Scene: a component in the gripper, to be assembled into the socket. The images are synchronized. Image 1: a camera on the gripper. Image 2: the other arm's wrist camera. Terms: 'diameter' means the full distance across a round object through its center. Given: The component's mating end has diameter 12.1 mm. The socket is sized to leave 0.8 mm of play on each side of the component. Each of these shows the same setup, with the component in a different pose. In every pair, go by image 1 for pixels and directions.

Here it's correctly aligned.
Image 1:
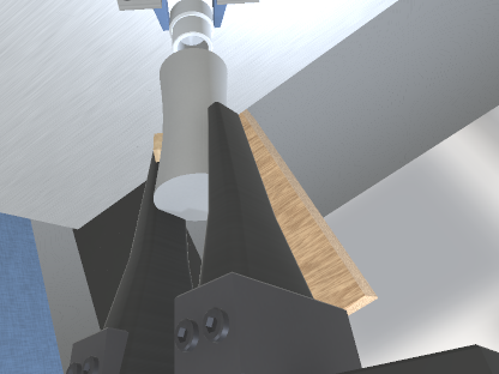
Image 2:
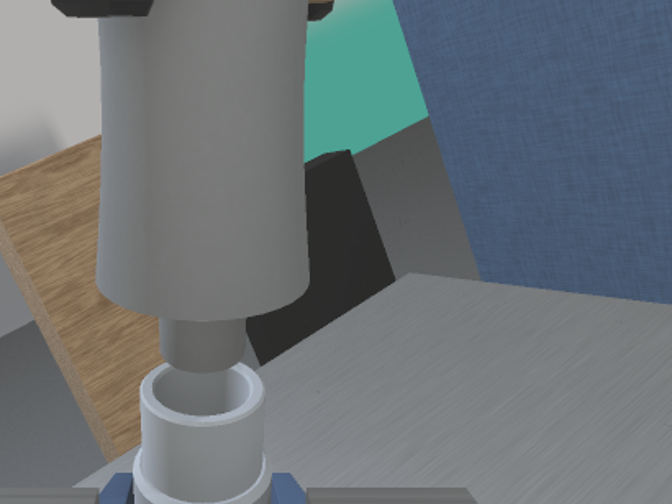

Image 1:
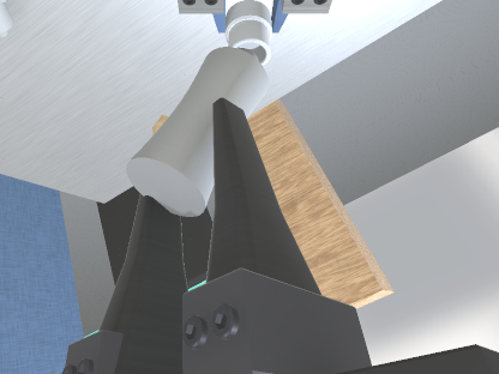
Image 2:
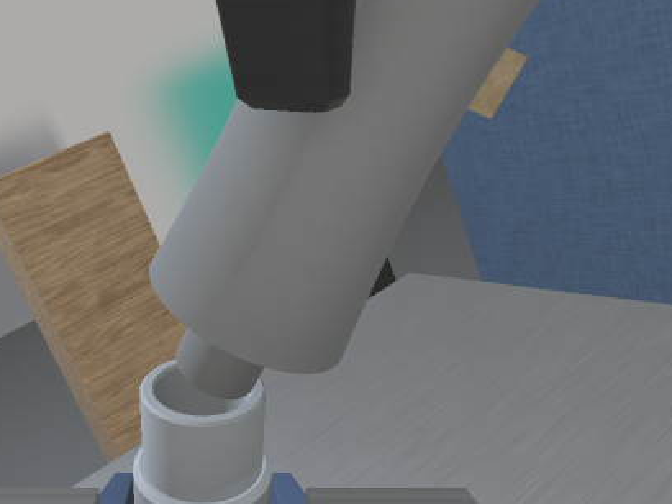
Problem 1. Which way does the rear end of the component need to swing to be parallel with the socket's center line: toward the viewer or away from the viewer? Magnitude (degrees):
Away, 6°
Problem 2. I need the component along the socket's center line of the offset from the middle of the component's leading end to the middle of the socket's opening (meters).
0.002 m

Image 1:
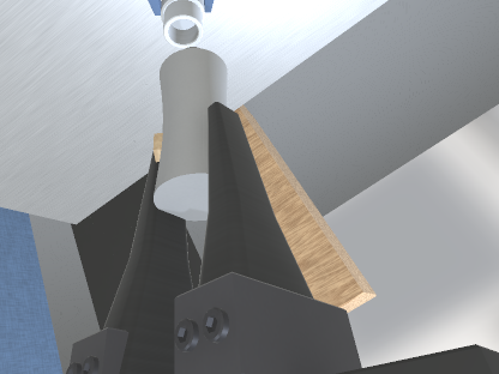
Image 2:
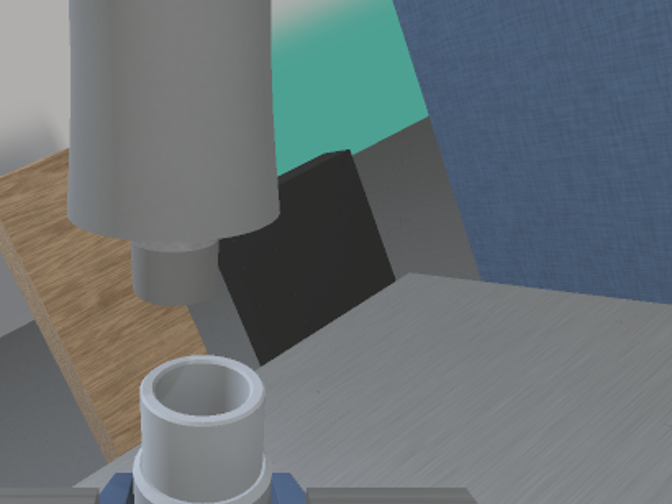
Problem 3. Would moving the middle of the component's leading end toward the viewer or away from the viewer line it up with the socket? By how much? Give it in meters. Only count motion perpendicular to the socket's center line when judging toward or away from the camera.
Toward, 0.003 m
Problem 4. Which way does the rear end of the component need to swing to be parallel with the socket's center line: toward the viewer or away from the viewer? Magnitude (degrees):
0°
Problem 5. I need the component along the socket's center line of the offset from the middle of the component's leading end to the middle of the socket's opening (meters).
0.014 m

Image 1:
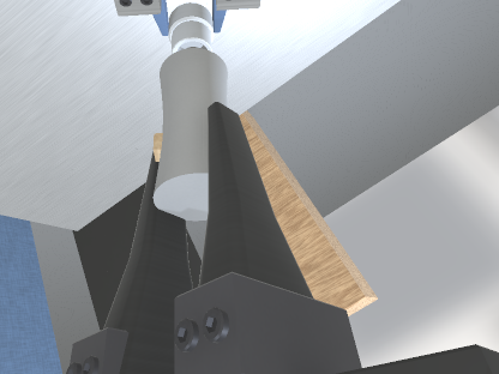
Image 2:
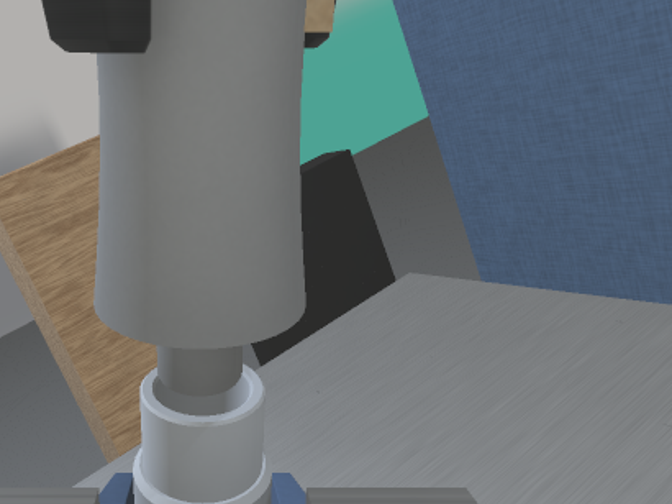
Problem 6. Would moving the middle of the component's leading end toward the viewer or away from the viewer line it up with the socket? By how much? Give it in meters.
0.000 m
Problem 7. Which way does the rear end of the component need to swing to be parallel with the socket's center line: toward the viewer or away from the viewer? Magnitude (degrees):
0°
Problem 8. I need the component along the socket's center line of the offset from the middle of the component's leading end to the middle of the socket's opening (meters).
0.002 m

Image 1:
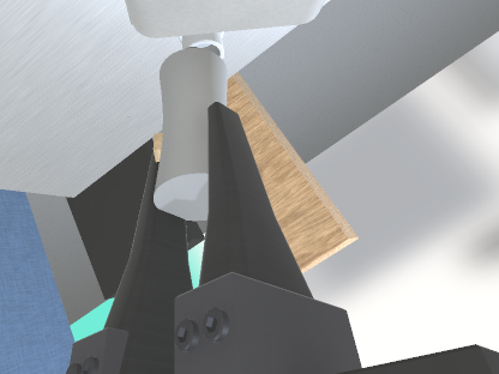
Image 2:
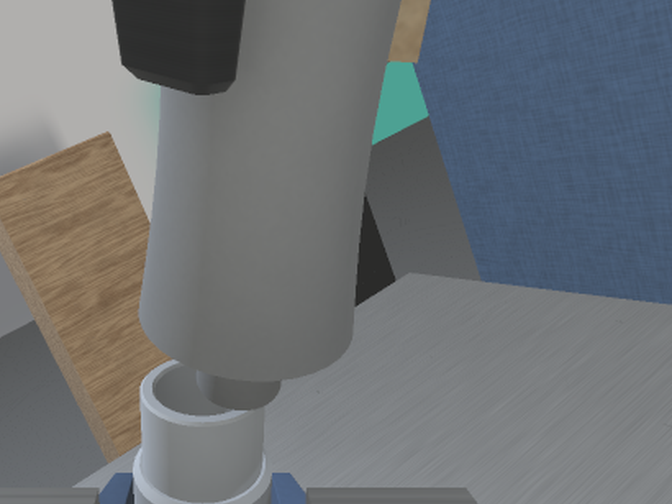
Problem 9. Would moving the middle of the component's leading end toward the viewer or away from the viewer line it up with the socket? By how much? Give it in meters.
Away, 0.001 m
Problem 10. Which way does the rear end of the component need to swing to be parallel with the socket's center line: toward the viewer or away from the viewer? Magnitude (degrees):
Away, 7°
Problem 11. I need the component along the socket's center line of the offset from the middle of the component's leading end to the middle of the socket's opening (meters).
0.001 m

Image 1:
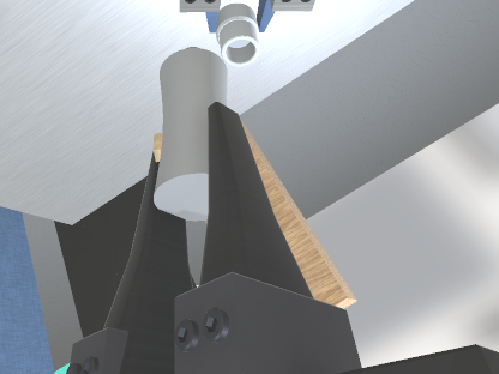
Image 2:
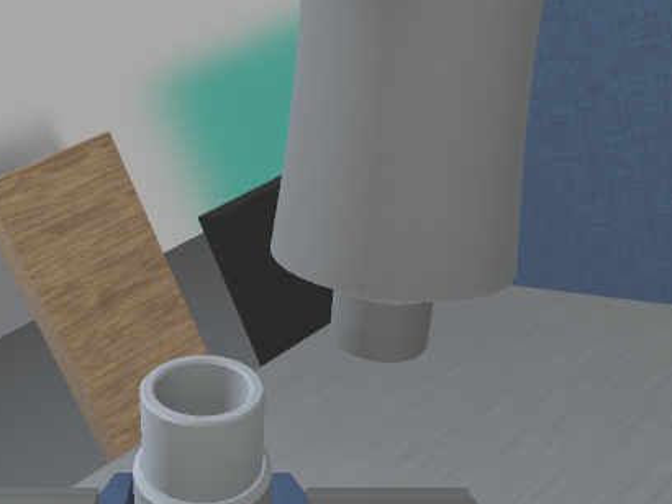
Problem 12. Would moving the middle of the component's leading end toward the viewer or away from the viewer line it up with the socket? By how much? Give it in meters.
Away, 0.009 m
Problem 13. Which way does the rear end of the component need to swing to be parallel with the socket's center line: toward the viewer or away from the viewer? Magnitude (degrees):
0°
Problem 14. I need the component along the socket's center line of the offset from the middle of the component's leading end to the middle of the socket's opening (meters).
0.011 m
